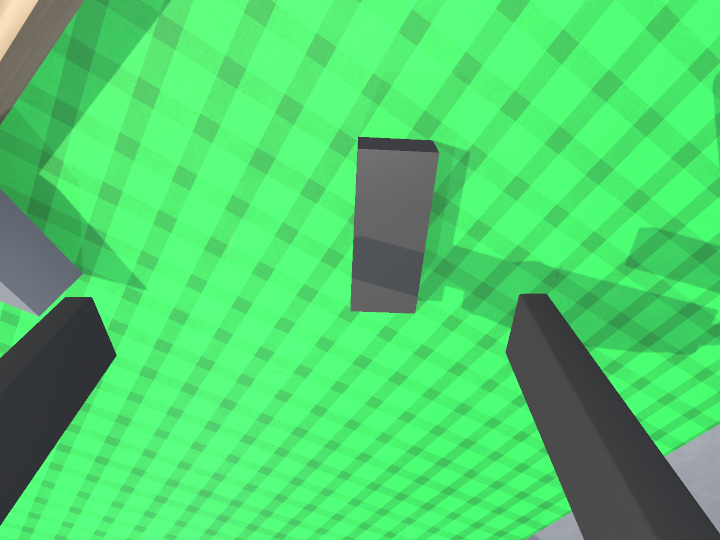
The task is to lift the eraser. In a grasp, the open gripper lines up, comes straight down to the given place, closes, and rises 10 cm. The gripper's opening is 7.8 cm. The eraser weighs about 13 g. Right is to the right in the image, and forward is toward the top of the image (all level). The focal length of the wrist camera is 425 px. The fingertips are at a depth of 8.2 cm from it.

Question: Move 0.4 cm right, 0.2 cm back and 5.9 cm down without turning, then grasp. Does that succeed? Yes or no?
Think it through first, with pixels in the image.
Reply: Open fingertips: (216, 209) and (466, 207)
Their height above the table: 0.7 cm
Way in: clear.
The fingers overlap it by 0.5 cm from their tips.
Width at the pads: 2.4 cm
Once gripped, the pads press on it head-on.
Weight: about 13 g
Center of mass: (388, 231), 0.9 cm horizontally from the middle of where it's gripped
The pads can hold that.
Answer: Yes
